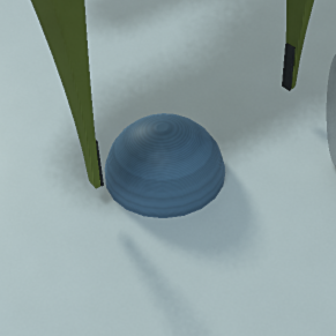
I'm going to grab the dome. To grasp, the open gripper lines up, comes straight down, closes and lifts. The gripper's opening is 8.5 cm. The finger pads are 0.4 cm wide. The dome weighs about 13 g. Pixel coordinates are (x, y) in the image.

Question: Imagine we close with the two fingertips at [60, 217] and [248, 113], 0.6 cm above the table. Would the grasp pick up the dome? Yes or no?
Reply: Yes
